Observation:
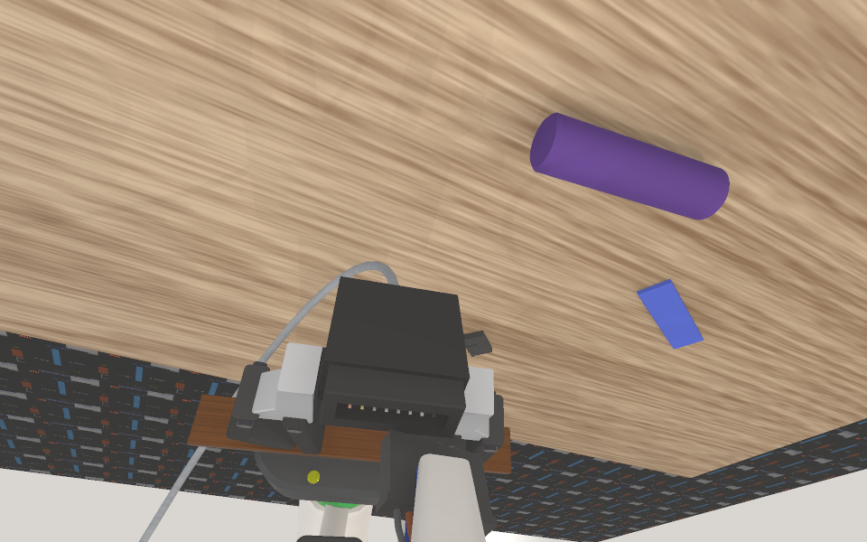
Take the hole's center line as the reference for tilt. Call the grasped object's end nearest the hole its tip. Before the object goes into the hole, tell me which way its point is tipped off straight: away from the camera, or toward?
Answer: Away
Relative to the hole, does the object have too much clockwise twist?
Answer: Yes.
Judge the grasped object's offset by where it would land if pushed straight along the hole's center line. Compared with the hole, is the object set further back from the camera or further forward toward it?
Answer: Further back
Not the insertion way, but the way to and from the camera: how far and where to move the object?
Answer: 13 mm closer to the camera
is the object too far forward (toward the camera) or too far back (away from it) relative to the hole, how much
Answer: too far back, 13 mm
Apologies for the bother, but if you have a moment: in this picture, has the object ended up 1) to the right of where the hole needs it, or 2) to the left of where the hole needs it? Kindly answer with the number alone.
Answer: 1
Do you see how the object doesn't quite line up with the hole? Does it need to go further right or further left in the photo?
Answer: It needs to go further left.
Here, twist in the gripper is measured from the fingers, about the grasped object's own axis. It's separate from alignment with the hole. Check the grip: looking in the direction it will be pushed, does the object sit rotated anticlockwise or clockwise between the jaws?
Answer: It sits rotated clockwise between the jaws.
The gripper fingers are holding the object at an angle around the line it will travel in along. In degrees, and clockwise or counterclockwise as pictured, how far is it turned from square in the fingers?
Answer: 15.8 degrees, clockwise
